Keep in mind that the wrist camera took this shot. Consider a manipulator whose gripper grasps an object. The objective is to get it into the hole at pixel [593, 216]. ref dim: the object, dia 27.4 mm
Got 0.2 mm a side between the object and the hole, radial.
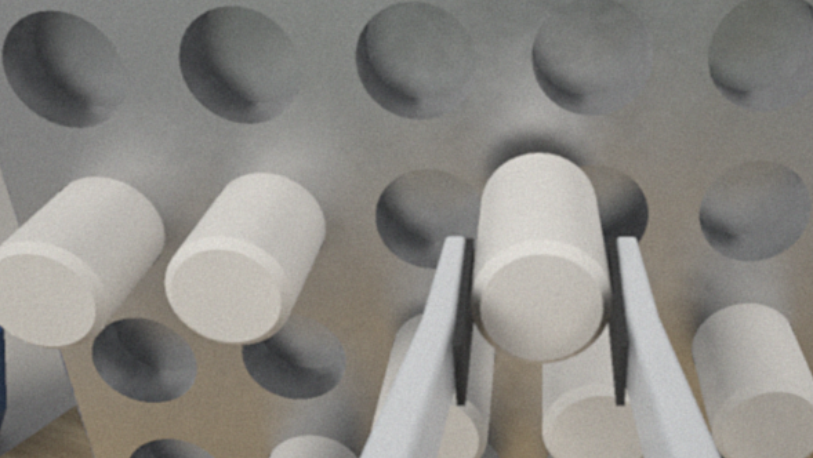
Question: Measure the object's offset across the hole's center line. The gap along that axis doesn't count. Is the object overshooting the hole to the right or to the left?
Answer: left
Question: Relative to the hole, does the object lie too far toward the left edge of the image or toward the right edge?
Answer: It lies too far toward the left edge.
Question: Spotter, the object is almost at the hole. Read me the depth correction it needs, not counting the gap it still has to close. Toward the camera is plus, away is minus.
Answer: -7.2 mm
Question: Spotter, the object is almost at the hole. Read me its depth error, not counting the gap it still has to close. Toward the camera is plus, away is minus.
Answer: +7.2 mm
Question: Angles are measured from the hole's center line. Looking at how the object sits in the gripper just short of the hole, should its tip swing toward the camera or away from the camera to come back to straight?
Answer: Its tip should swing 2° toward the camera.
